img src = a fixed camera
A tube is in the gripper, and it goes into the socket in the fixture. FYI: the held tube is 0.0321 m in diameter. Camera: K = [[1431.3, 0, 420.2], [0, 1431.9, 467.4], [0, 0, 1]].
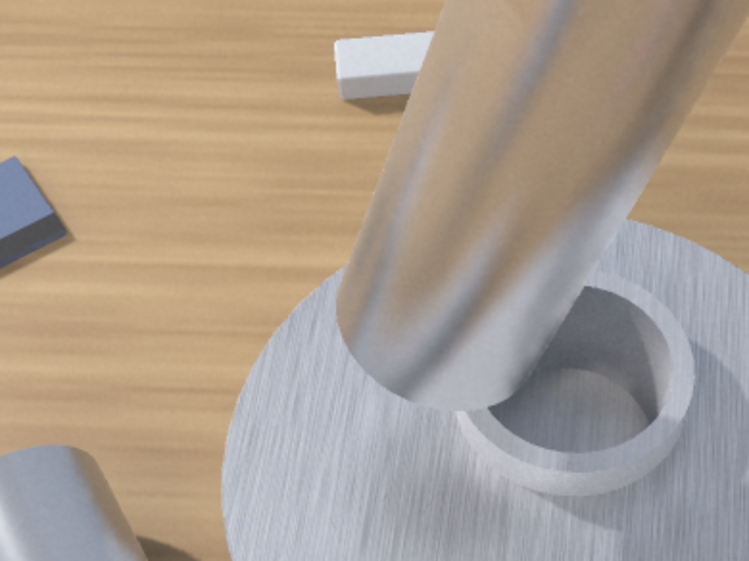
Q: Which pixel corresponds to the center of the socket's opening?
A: (573, 366)
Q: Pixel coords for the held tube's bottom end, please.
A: (438, 321)
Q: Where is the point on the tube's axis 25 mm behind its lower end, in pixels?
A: (490, 215)
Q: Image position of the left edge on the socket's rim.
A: (474, 361)
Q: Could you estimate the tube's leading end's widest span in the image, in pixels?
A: 211
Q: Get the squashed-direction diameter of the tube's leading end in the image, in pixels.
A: 161
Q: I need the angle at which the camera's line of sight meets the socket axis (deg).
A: 32
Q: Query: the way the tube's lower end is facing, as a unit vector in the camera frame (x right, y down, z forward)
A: [-0.27, 0.50, 0.82]
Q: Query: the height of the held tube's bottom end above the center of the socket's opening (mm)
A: 22.3
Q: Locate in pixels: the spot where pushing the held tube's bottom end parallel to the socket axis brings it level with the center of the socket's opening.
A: (440, 397)
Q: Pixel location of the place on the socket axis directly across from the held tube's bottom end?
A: (583, 288)
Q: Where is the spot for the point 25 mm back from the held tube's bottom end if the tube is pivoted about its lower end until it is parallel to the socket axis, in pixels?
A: (436, 218)
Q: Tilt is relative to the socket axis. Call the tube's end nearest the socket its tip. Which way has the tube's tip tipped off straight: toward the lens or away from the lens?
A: Toward the lens, by 4°.
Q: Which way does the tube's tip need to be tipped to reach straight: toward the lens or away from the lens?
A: Away from the lens, by 4°.
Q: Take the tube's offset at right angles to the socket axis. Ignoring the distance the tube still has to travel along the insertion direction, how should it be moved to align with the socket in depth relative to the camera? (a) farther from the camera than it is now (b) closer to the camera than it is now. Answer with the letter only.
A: a
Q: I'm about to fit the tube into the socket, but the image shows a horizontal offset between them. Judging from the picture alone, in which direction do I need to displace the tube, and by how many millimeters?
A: Right, 21.7 mm.
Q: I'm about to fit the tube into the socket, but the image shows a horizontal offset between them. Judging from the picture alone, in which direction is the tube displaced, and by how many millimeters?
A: Left, 21.7 mm.
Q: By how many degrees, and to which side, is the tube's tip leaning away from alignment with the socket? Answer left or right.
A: 17 degrees, left
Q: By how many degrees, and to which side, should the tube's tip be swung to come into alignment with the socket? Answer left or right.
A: 17 degrees, right
